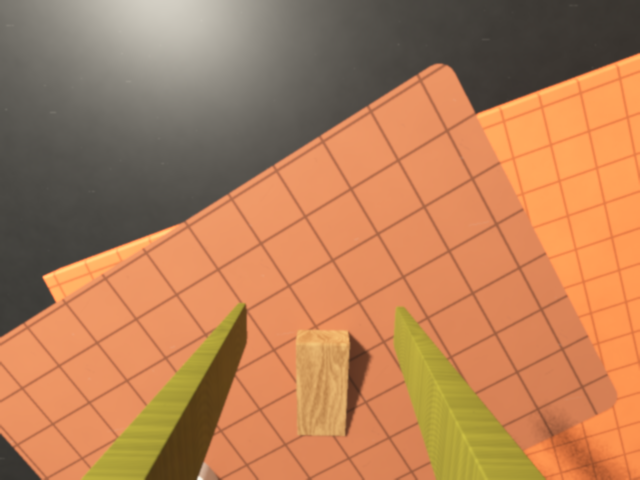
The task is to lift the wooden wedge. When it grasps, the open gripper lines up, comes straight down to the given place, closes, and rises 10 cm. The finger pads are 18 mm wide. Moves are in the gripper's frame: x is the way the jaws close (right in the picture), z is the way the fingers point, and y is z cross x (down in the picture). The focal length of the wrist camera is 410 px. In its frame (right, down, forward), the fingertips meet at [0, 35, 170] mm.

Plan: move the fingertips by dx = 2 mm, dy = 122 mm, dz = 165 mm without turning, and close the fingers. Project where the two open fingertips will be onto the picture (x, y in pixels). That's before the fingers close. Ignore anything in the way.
[286, 373] and [356, 375]

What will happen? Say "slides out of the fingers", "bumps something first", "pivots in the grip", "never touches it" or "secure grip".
secure grip

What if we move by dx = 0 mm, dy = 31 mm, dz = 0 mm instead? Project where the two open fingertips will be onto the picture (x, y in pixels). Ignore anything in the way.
[248, 388] and [389, 391]

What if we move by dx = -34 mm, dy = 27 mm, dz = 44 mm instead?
[199, 332] and [314, 334]

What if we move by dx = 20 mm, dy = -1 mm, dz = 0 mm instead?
[295, 320] and [443, 323]

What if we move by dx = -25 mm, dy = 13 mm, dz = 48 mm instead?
[218, 305] and [332, 307]

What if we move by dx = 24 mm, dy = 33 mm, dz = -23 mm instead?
[301, 430] and [463, 434]

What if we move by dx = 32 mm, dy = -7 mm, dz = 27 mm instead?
[323, 285] and [452, 288]

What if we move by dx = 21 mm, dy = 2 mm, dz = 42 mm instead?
[303, 292] and [421, 295]
